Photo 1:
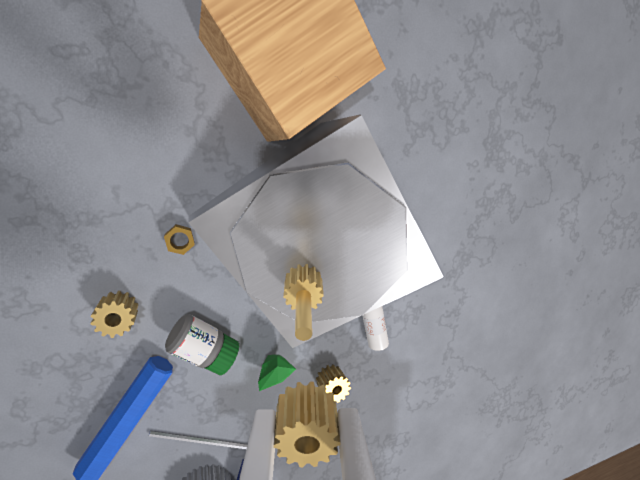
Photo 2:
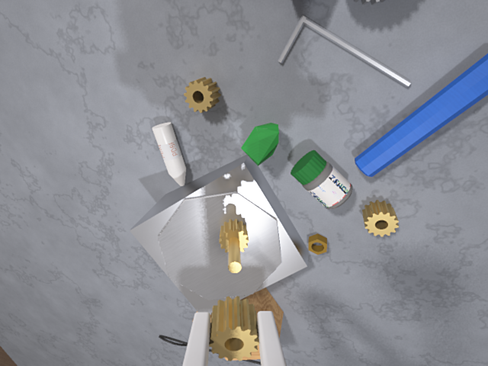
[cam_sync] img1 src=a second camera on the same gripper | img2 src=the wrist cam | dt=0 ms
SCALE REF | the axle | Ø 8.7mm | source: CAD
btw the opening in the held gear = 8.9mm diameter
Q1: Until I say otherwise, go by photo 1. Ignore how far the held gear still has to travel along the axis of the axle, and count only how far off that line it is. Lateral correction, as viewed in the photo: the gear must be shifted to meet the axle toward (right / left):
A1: Left

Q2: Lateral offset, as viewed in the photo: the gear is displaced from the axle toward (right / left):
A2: Right

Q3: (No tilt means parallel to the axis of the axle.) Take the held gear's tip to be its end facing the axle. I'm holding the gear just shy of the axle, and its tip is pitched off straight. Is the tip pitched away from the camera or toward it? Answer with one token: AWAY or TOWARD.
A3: AWAY

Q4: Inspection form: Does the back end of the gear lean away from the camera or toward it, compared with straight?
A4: The back end leans 4° toward the camera.

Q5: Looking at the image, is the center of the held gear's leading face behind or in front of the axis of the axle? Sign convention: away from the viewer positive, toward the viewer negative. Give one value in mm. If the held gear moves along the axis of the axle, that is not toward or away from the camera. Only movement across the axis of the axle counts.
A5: 1

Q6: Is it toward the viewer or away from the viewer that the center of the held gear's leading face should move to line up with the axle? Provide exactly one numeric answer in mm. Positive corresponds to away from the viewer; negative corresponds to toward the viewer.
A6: -1
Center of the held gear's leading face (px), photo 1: [306, 403]
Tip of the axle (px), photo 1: [303, 334]
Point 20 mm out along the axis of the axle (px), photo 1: [303, 365]
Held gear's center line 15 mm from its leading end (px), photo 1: [306, 438]
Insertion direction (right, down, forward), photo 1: [-0.01, -0.44, 0.90]
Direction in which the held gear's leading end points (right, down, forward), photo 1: [-0.01, -0.39, 0.92]
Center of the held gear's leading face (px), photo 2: [233, 312]
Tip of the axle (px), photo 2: [234, 267]
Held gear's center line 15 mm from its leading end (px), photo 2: [234, 339]
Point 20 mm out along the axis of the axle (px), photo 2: [235, 288]
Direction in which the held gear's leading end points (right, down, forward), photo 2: [-0.01, -0.39, 0.92]
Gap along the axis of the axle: 39 mm
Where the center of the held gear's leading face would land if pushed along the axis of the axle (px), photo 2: [233, 266]
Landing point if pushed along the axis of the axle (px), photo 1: [305, 335]

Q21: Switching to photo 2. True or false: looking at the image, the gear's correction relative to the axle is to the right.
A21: True

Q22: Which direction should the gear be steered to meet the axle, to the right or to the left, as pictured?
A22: It should be steered to the right.

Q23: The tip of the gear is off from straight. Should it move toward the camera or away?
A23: away

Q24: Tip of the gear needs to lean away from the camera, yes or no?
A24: Yes
